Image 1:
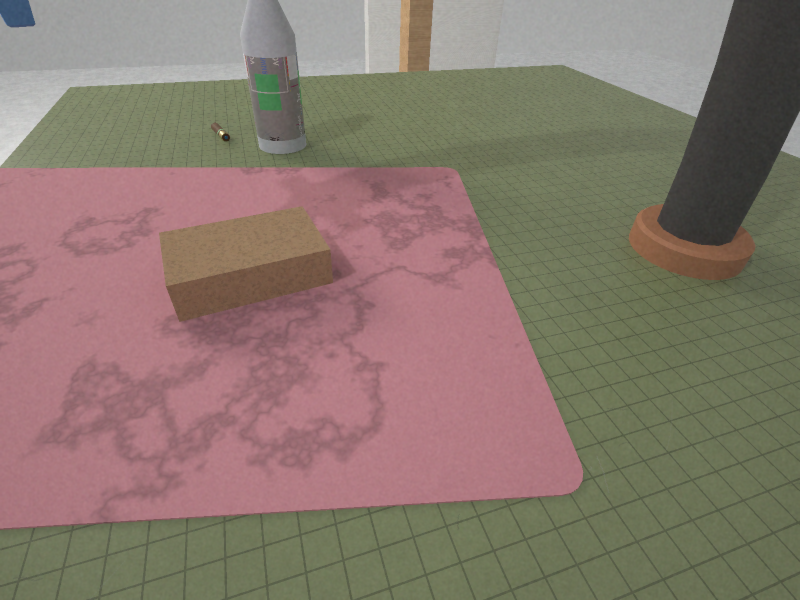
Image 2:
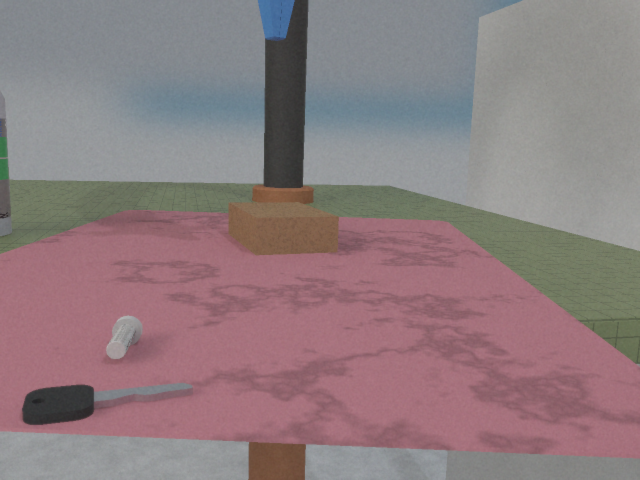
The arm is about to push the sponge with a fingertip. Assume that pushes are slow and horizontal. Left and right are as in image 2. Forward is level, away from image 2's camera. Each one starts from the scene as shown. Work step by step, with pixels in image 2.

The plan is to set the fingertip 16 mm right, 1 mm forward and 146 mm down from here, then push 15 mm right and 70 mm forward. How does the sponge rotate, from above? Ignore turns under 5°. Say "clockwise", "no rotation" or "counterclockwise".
Center of mass: (279, 225)
Path: (292, 243) to (314, 230)
Looking along the push, its line passes 33 mm right of the center of mass.
Pushing on the right turns it counterclockwise.
Answer: counterclockwise

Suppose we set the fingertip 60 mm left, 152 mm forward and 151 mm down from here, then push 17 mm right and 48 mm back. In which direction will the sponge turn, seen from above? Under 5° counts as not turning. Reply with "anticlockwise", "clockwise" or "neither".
Center of mass: (279, 225)
Path: (222, 219) to (233, 227)
Looking along the push, its line passes 34 mm right of the center of mass.
Pushing on the right turns it counterclockwise.
Answer: anticlockwise
